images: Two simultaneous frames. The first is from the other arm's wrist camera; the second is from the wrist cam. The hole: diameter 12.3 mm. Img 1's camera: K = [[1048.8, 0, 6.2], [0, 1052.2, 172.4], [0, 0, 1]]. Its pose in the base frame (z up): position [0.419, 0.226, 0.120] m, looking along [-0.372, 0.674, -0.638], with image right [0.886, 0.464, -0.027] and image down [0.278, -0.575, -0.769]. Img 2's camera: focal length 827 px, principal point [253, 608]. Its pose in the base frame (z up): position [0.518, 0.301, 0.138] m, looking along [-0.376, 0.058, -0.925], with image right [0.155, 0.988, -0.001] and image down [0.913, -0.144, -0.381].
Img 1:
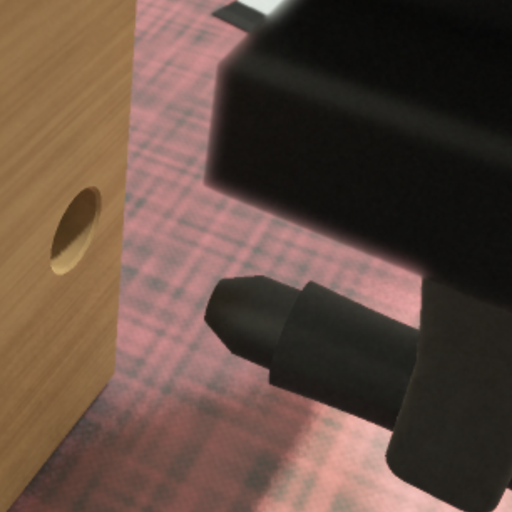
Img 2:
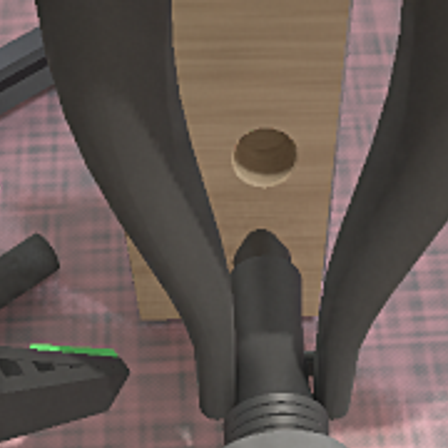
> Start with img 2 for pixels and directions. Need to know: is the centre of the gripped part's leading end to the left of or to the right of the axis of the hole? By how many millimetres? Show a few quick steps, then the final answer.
Leading end at [260, 242], hole at [264, 158]
Gap along the axis ≈ 22.1 mm
Pushed straight in, it lands at [257, 158]
Its miss has a component of 7.4 px to the left
Scale that way ≈ 5.01 px/mm
Offset = 7.4 / 5.01 = 1.5 mm
Answer: 1.5 mm left
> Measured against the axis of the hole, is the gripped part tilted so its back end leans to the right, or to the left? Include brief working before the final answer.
Leading end at [260, 242]
30 mm back along its center line: [271, 371]
If it were straight, that would be at [264, 371]
The difference has a component of 6.3 px to the right
At about 5.7 px/mm, that's 6.3 / 5.7 = 1.1 mm
Its back end leans asin(1.1 / 30) = 2° that way, so its leading end points to the left
Answer: right
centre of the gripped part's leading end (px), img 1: [214, 300]
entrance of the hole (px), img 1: [76, 230]
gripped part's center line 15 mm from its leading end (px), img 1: [326, 347]
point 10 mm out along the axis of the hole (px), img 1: [138, 258]
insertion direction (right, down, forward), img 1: [-0.82, -0.35, 0.46]
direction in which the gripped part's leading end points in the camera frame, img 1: [-0.84, -0.33, 0.43]
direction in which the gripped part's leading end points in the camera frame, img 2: [-0.06, -0.92, 0.38]
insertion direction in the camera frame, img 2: [-0.02, -0.92, 0.38]
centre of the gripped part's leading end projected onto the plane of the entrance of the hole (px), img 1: [71, 235]
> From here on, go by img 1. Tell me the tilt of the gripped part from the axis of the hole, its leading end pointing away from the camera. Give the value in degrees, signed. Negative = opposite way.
-2
